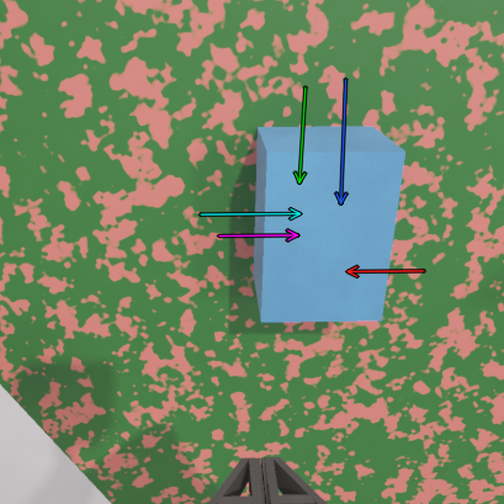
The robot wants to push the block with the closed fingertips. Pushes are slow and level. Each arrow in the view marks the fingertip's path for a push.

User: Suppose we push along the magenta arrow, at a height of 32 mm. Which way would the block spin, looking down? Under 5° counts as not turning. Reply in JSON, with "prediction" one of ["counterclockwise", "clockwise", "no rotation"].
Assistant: {"prediction": "no rotation"}
